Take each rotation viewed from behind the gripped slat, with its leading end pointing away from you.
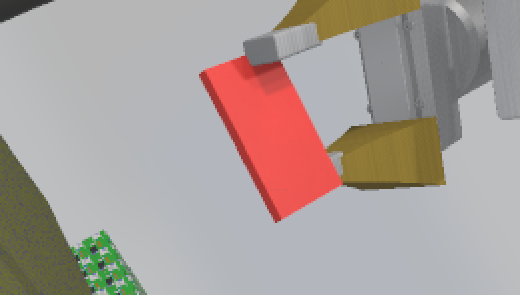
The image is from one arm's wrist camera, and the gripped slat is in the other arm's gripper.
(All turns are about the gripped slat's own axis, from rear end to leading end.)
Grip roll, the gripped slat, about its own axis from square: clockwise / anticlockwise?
Clockwise
